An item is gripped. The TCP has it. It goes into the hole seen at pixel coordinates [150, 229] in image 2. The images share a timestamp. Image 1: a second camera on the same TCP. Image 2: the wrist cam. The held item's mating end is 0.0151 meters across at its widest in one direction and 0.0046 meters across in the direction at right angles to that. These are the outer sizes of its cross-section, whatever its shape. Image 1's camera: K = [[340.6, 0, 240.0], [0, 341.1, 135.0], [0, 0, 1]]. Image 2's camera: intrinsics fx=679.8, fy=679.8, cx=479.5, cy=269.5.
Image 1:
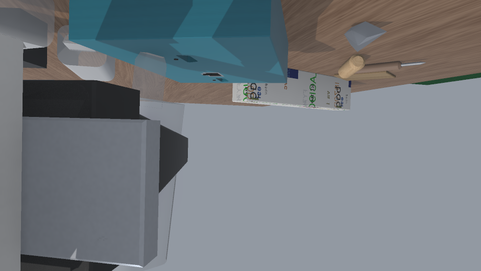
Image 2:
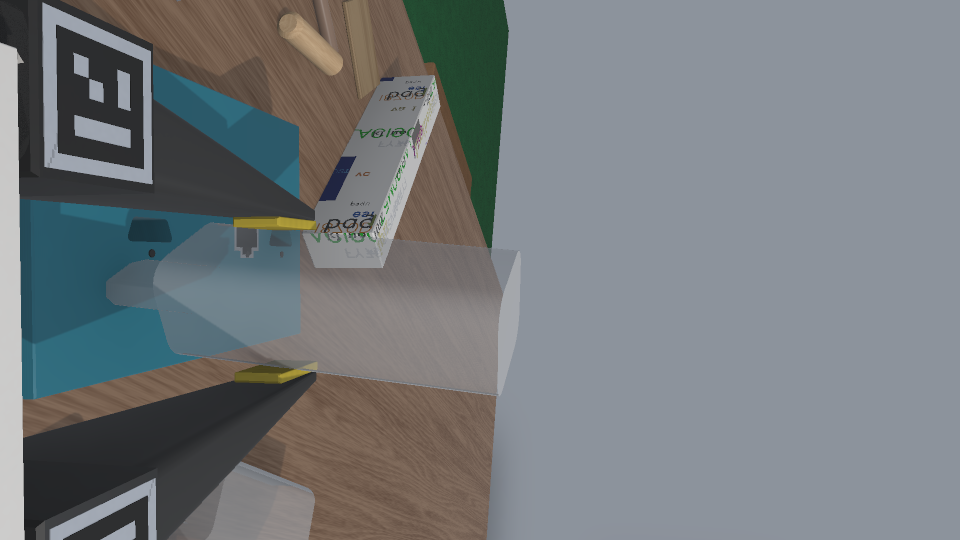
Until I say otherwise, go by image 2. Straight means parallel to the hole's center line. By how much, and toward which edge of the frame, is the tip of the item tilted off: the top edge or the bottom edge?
5.5° toward the top edge
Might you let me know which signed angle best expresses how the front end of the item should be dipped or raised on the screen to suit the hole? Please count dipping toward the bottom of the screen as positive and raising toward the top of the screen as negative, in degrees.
+5.5°
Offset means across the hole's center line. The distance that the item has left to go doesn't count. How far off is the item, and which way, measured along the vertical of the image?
11 mm toward the bottom
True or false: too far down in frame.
True
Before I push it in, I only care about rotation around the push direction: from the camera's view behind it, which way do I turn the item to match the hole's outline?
Clockwise
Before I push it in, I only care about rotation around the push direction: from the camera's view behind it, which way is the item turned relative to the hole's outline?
Counterclockwise
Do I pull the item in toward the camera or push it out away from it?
Push it out away from the camera, 11 mm.
